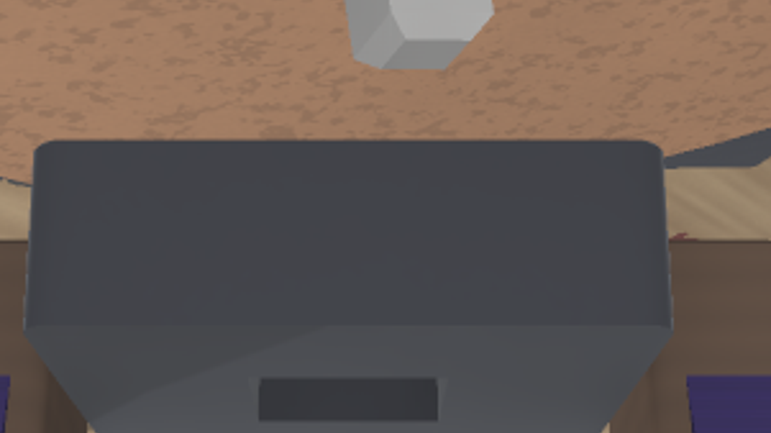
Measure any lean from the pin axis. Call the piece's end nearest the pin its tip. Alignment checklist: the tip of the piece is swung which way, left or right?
right

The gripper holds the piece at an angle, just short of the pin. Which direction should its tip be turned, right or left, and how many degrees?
Left, 8 degrees

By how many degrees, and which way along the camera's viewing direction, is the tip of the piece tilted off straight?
3° away from the camera

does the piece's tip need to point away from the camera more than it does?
no

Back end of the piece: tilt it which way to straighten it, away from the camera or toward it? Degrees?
Away from the camera, 3°

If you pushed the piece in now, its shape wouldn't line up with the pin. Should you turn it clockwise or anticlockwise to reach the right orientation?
Turn it clockwise.

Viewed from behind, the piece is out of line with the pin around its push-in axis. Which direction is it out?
Counterclockwise

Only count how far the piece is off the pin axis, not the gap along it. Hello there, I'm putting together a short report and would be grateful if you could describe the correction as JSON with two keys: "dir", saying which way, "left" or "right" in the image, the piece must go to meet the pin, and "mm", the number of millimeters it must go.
{"dir": "right", "mm": 6.7}

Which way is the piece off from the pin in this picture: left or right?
left

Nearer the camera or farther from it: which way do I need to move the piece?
Farther from it.

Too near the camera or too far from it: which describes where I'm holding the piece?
Too near the camera.
